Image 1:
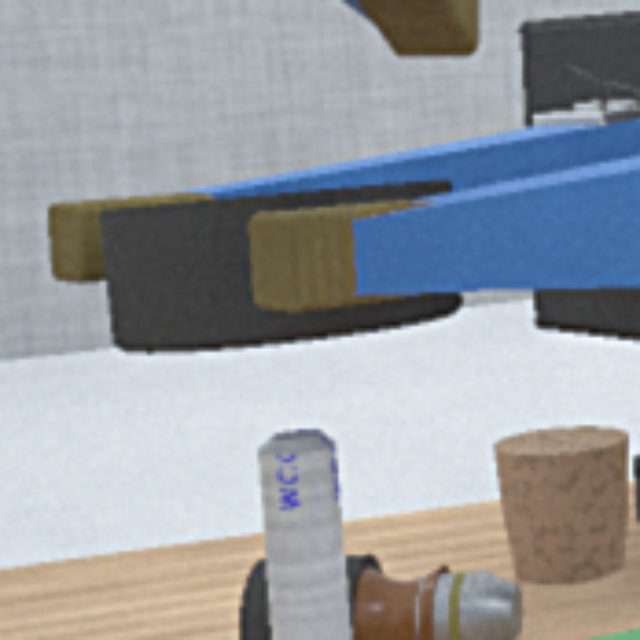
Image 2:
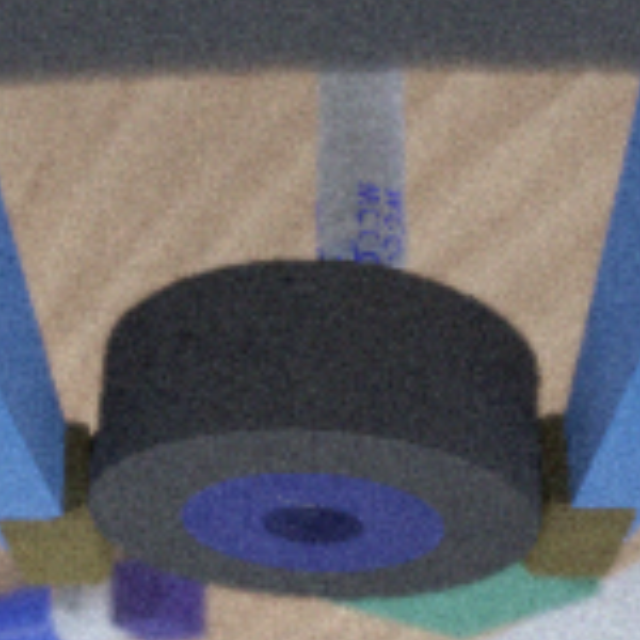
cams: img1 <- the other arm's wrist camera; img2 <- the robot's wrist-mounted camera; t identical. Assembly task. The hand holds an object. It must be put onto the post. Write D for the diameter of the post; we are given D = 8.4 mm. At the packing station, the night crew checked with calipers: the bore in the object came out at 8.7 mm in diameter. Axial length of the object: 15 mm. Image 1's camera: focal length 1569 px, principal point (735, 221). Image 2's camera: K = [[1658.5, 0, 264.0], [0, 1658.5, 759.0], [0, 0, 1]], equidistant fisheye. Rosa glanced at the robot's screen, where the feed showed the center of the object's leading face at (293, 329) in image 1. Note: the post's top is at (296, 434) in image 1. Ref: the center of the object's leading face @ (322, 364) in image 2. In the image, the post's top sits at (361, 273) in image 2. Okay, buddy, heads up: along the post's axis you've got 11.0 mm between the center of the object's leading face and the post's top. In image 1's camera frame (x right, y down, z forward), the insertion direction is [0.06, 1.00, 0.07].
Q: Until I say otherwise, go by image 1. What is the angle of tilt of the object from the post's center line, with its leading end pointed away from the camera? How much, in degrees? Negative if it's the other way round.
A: -2
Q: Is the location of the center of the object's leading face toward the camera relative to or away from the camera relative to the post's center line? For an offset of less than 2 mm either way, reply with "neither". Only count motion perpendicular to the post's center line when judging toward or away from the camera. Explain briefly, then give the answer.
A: Image 1: leading end at (293, 329), post at (296, 434)
Image 2: leading end at (322, 364), post at (361, 273)
Let g be the gap along the axis, d the offset away from image 1's camera, and s the offset to the right in image 1
s ≈ 0.6 mm
In image 1 it looks 11.6 mm out along the axis: 0.98 g + 0.18 d = 11.6
In image 2 it looks -3.5 mm across the axis (right is positive): -0.86 d + 0.51 s = -3.5
Solving: g = 11.0 mm, d = 4.4 mm
Final answer: Away
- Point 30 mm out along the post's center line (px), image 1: (274, 161)
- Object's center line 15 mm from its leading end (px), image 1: (280, 196)
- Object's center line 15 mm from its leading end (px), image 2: (312, 522)
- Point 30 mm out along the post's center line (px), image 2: (362, 578)
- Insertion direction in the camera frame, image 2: [0.02, -0.97, 0.24]
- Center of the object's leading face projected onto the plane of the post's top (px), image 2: (322, 257)
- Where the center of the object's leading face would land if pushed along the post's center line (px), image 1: (301, 426)
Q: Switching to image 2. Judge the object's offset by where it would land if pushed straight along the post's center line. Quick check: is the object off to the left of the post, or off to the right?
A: It's off to the left.
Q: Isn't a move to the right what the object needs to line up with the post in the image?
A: Yes
